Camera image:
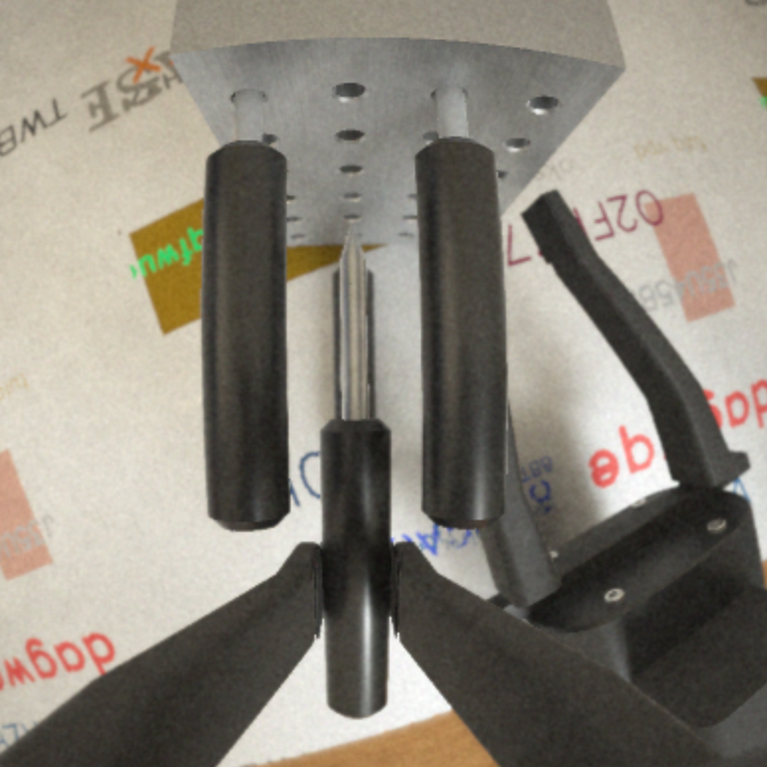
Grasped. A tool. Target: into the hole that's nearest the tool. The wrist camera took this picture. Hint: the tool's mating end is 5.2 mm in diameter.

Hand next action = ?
It's lined up and straight, so slide it straight in.
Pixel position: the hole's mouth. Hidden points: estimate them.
(350, 137)
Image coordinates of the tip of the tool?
(352, 225)
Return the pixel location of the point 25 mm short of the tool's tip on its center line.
(354, 348)
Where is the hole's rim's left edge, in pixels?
(336, 137)
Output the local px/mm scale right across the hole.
4.9
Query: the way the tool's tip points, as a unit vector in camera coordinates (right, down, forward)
[-0.01, -0.99, -0.14]
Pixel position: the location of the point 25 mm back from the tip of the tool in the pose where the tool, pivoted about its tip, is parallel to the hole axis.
(354, 348)
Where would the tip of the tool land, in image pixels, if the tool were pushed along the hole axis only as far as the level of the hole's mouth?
(350, 137)
